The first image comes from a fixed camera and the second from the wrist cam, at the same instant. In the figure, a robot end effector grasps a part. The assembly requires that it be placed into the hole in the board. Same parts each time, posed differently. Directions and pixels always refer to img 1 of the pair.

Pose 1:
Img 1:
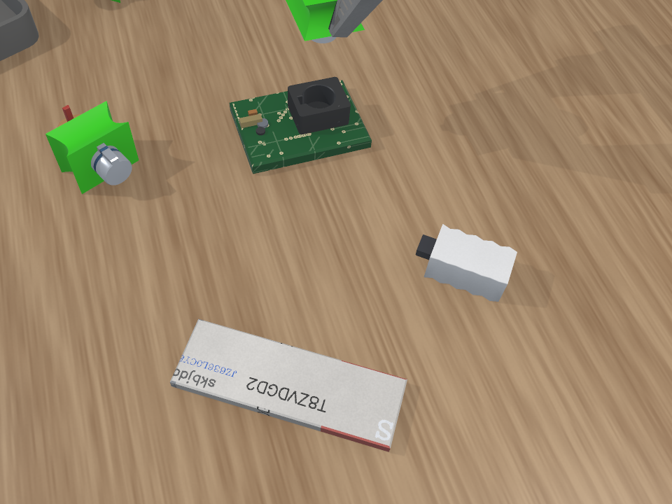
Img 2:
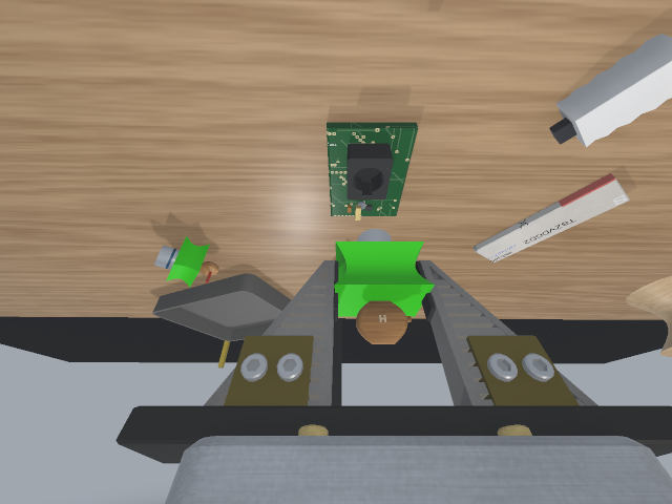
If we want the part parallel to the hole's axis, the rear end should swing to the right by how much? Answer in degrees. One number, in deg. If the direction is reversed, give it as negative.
0
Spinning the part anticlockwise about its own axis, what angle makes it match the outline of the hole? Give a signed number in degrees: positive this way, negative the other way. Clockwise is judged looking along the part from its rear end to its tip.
0
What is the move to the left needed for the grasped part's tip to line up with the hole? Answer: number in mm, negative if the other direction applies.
0
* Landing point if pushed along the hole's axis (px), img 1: (319, 96)
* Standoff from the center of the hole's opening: 35 mm

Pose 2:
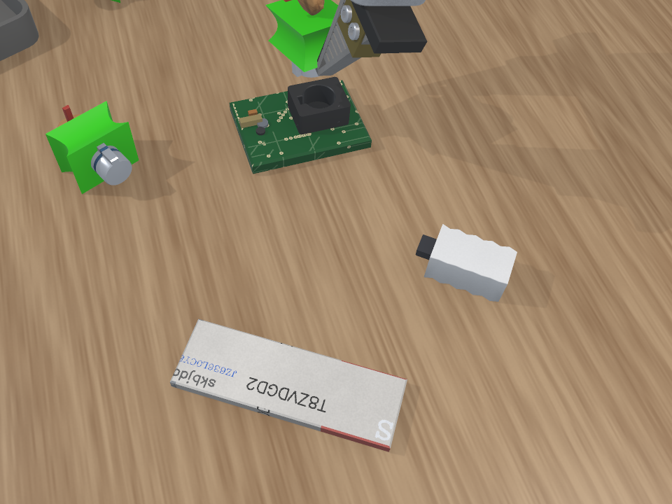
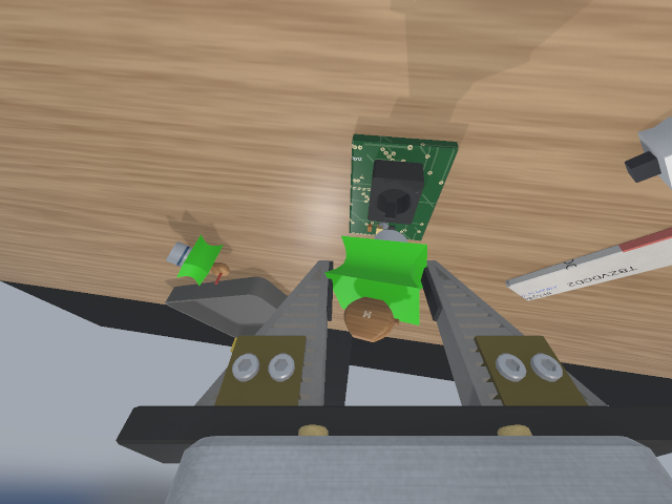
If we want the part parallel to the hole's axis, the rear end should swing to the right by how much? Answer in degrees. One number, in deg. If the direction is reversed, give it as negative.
+4
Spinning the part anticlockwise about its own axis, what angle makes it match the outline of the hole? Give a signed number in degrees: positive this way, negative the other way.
-14
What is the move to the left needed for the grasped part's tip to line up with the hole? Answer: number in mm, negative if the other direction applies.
-4
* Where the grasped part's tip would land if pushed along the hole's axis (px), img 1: (310, 98)
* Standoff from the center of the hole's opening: 17 mm

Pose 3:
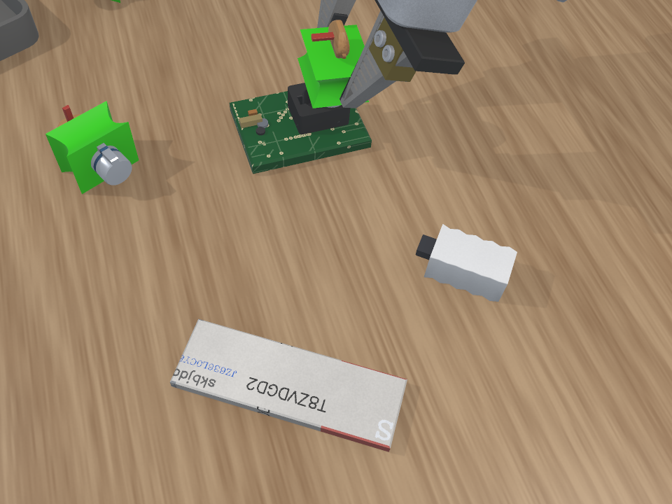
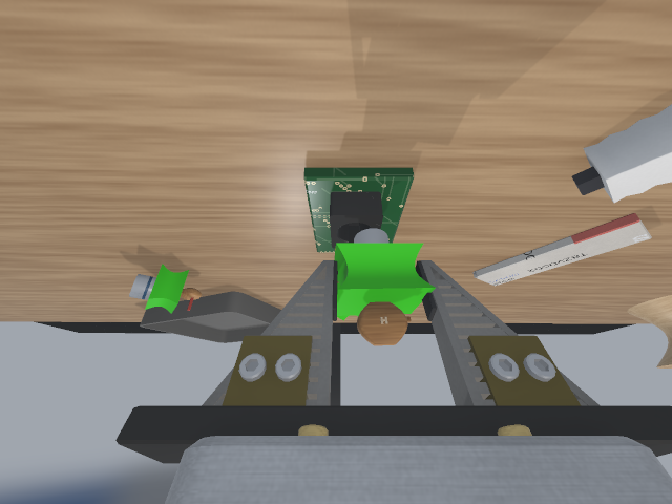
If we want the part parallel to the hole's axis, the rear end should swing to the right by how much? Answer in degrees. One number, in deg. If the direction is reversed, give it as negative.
-3
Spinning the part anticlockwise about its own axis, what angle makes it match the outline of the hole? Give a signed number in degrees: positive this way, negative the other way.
+5
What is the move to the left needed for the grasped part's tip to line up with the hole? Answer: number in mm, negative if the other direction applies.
+5
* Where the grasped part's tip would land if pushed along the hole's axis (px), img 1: (329, 103)
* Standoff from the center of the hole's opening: 4 mm
